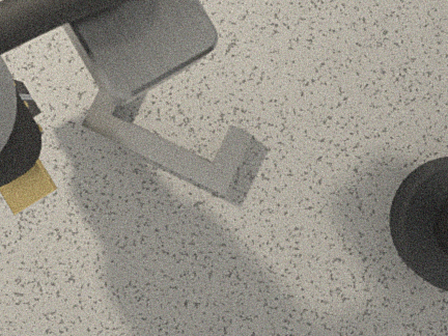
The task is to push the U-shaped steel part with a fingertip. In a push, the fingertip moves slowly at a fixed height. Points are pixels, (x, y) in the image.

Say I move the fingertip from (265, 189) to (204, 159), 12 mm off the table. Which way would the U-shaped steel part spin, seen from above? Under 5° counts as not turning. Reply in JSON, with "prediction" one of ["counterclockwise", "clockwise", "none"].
{"prediction": "none"}
